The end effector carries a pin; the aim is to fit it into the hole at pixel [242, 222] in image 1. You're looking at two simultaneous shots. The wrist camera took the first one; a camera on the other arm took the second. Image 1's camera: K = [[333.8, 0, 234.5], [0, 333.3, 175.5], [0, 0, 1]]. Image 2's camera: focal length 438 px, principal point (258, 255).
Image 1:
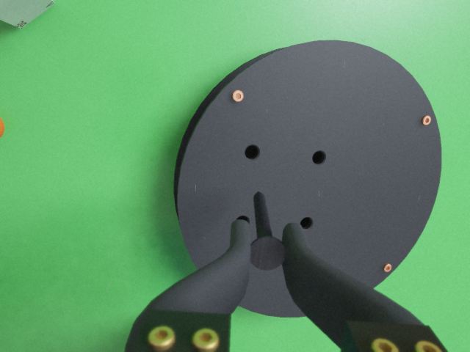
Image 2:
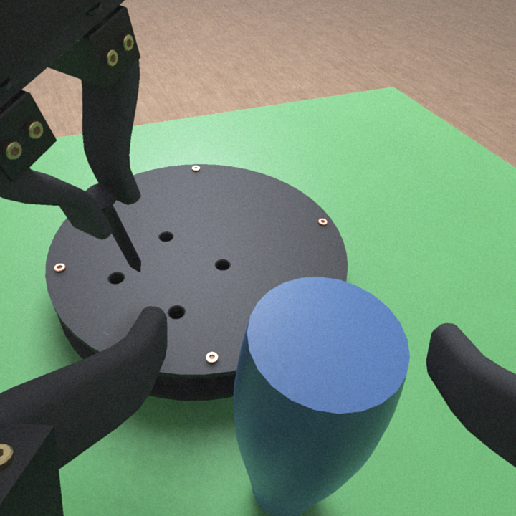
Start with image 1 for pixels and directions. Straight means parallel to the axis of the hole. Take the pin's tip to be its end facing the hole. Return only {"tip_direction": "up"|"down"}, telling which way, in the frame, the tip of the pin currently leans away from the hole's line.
{"tip_direction": "up"}

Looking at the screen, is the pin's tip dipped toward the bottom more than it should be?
No

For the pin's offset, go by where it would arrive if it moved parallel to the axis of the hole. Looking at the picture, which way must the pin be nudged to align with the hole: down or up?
Down

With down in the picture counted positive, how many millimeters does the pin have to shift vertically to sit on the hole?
23.2 mm

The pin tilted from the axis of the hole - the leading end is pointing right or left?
Right

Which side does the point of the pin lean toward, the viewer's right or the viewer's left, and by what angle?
The viewer's right, 16°
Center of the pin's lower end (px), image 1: (258, 191)
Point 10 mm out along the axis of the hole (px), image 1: (247, 229)
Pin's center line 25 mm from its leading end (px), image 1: (261, 211)
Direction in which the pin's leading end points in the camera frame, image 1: [0.02, -0.30, 0.95]
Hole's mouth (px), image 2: (176, 312)
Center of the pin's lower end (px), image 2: (139, 271)
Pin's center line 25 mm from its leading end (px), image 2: (126, 245)
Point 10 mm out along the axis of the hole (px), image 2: (175, 299)
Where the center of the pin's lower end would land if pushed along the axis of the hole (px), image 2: (143, 290)
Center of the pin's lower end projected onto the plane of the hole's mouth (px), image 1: (249, 183)

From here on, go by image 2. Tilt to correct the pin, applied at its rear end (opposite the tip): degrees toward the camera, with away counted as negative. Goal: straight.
-14°

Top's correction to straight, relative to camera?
14° away from the camera.
